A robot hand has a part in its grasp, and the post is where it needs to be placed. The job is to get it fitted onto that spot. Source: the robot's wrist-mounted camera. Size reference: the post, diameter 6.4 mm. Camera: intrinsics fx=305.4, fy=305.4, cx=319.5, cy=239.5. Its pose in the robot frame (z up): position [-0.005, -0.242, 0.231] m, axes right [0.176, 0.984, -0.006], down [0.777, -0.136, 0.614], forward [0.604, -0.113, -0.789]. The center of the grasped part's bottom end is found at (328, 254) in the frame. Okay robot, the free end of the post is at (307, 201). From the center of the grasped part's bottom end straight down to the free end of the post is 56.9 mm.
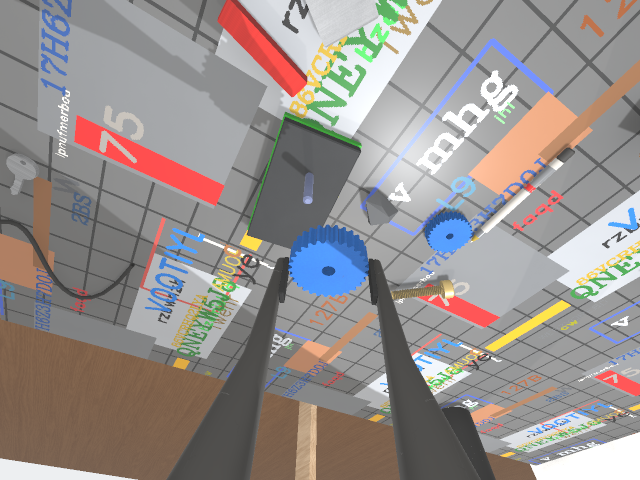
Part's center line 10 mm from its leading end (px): (328, 268)
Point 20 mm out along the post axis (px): (306, 218)
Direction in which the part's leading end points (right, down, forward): [0.03, -0.64, 0.77]
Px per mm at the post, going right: 1.5
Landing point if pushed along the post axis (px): (327, 198)
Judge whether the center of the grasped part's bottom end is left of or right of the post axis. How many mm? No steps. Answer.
13.0 mm right
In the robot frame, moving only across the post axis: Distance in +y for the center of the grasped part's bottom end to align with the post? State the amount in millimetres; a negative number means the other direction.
-13.3
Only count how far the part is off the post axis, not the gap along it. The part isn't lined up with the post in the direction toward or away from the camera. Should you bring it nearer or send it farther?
Farther
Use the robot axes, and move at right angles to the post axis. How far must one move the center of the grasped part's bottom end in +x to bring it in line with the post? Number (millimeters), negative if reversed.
-0.1
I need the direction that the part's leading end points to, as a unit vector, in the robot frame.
[-0.03, 0.03, -1.00]
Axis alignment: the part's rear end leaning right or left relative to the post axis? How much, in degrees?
2 degrees left
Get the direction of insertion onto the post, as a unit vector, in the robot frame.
[0.00, 0.00, -1.00]
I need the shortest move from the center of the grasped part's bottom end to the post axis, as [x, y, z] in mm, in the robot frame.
[-0.1, -13.3, 0.0]
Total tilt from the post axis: 3 degrees
